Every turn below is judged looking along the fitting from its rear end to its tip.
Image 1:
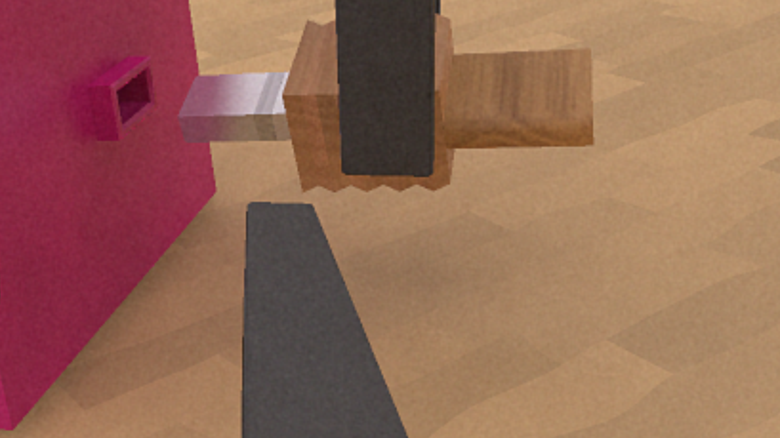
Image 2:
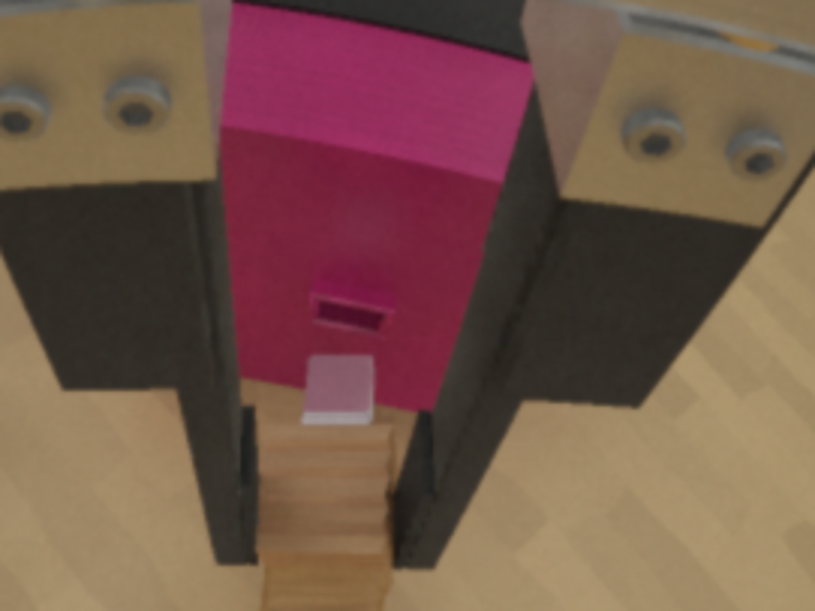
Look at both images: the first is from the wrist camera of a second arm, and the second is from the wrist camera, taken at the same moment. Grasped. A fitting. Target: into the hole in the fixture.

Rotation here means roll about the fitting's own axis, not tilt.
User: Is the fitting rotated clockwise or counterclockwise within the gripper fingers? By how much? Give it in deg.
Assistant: 10 degrees counterclockwise
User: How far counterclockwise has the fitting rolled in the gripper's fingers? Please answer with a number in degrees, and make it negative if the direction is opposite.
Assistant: 10
